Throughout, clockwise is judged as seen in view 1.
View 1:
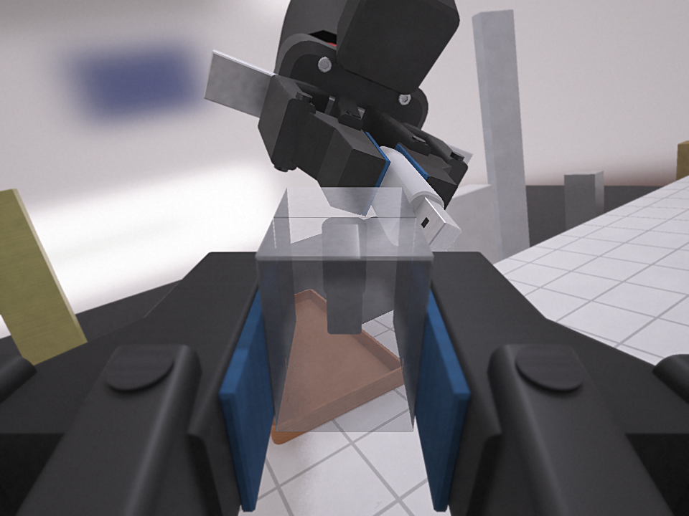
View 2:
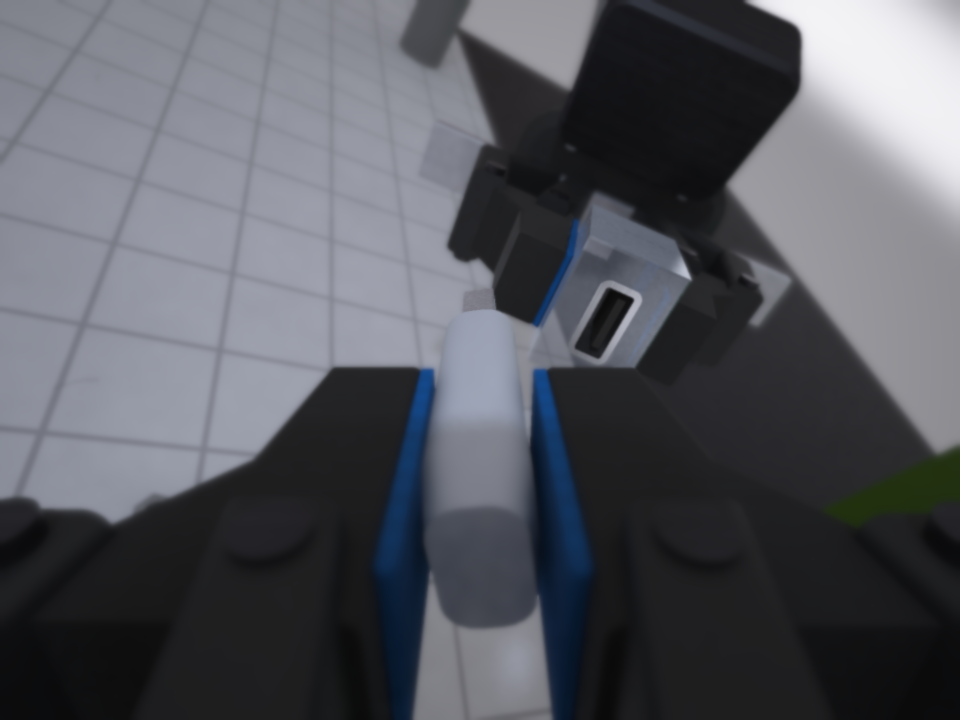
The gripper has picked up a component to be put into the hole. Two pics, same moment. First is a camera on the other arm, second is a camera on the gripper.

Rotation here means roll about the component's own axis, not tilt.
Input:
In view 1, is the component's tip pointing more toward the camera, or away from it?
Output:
Toward

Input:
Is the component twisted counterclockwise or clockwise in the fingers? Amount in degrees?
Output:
Clockwise, 8°

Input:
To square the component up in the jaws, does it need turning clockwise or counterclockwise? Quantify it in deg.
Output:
Counterclockwise, 8°
